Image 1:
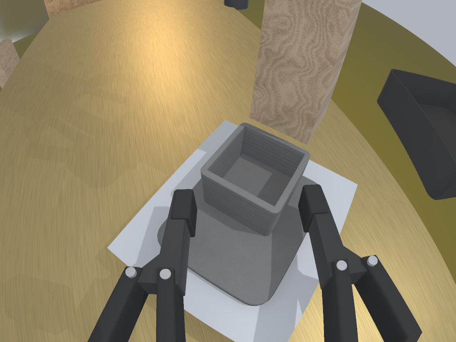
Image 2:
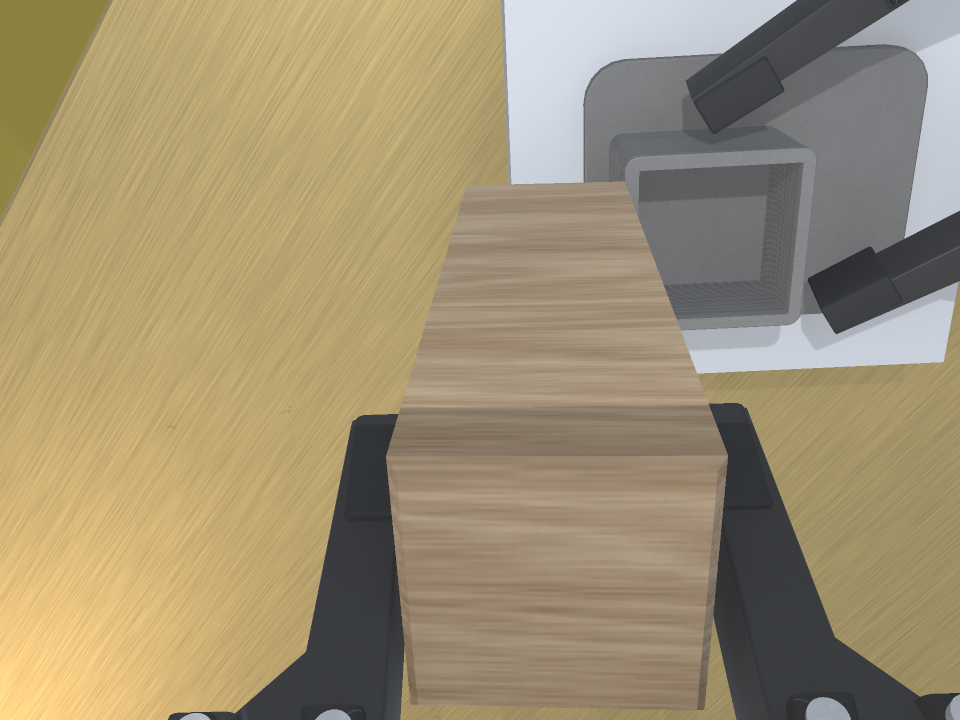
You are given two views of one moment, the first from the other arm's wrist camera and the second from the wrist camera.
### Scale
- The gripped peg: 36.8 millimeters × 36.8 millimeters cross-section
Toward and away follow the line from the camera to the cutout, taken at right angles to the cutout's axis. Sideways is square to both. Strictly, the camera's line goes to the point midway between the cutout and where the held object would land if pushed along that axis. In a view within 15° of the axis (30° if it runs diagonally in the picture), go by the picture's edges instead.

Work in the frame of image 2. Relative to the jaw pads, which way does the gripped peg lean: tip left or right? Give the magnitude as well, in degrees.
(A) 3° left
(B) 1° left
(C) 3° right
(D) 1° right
C

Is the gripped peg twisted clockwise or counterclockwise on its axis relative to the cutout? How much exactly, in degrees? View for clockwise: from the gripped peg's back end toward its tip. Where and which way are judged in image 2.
1° clockwise

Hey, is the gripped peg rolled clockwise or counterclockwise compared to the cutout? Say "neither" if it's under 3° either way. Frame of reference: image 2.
neither
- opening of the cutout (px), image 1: (258, 161)
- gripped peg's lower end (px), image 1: (289, 116)
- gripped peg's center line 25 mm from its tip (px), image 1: (298, 82)
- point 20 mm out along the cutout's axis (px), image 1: (263, 134)
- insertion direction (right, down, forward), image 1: [-0.02, 0.59, 0.81]
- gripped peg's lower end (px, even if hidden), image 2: (545, 256)
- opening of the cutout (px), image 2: (716, 245)
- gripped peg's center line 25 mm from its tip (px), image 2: (546, 293)
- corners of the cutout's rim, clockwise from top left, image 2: (639, 171), (803, 162), (788, 314), (635, 321)
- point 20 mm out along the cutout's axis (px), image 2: (738, 272)
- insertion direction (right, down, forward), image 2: [0.01, -0.42, 0.91]
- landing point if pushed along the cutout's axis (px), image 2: (545, 255)
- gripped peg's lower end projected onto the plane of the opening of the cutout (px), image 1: (289, 117)
